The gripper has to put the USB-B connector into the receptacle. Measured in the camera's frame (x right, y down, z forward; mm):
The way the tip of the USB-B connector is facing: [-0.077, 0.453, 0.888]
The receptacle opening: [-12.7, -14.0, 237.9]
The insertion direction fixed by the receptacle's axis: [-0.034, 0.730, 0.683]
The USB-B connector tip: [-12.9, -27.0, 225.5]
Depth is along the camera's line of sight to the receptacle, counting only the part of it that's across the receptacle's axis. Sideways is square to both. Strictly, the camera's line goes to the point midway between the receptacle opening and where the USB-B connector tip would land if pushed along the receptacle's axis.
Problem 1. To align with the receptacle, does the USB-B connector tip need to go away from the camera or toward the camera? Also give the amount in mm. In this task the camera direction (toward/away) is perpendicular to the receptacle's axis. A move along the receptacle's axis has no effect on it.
away, 0.1 mm
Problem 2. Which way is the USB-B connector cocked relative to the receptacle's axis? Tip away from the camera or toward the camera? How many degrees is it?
away, 20°
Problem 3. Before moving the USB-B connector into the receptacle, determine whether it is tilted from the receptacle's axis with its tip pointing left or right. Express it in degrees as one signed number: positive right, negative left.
-2
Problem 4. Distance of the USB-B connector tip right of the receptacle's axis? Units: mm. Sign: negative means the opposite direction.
-0.8
